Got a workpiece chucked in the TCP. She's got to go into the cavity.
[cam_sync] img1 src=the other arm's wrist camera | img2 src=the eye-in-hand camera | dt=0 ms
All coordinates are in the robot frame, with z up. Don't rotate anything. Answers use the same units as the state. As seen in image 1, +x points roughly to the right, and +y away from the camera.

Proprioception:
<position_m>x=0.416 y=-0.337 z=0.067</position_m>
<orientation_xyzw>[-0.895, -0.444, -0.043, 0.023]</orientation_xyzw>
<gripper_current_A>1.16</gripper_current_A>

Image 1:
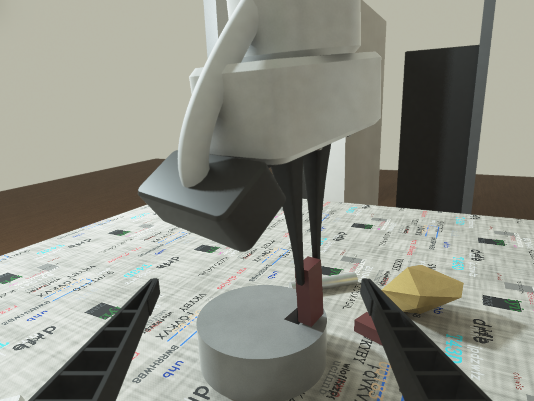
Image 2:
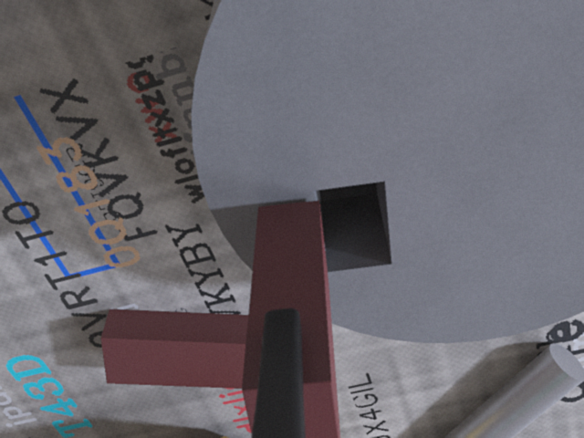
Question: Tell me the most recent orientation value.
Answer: [-0.895, -0.444, -0.043, 0.023]

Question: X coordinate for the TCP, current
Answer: 0.416 m
